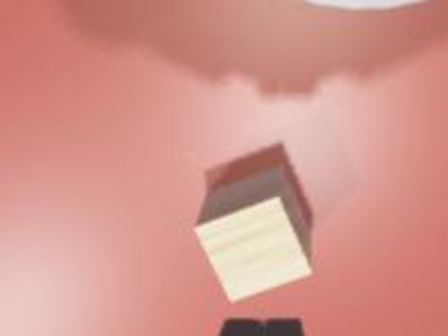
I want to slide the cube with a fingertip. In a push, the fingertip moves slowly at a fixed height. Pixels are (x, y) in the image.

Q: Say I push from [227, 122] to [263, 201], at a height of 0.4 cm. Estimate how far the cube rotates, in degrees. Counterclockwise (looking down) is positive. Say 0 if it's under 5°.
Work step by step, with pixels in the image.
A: In the image, it goes mostly down.
The center of mass is at [256, 231]. Projected to the push's height, it's at [258, 217].
The push's line passes right of the center of mass.
Pushing down, right of the center of mass, turns it clockwise.
Answer: -21
